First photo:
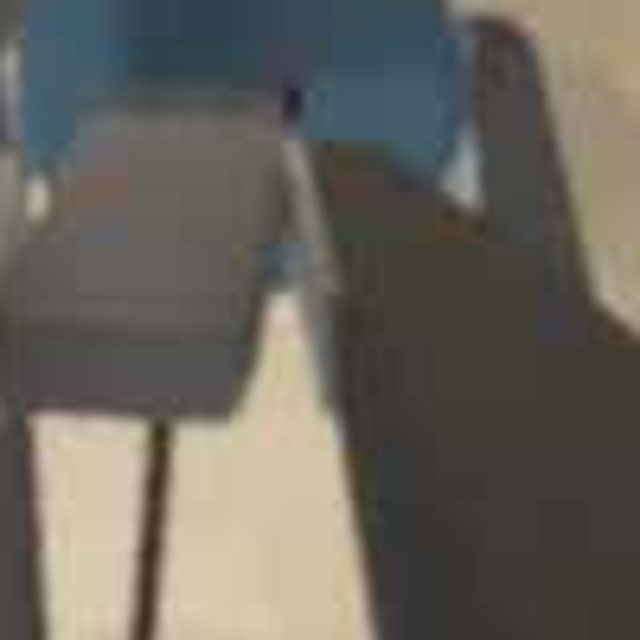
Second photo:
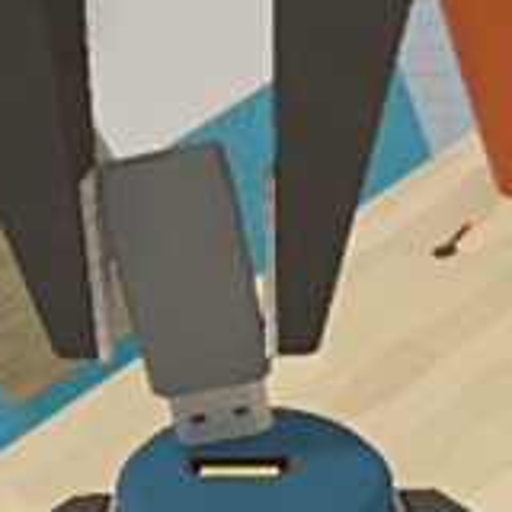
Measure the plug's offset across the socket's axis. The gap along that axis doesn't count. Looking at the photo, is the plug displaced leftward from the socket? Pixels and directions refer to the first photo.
Yes
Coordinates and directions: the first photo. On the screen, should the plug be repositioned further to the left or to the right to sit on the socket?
It should be repositioned further to the right.
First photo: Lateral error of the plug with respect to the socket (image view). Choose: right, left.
Left
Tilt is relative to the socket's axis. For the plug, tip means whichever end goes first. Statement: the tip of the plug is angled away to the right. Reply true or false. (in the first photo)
true
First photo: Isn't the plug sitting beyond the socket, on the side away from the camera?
No
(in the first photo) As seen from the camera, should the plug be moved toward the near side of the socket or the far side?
far
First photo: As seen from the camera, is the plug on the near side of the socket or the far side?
near
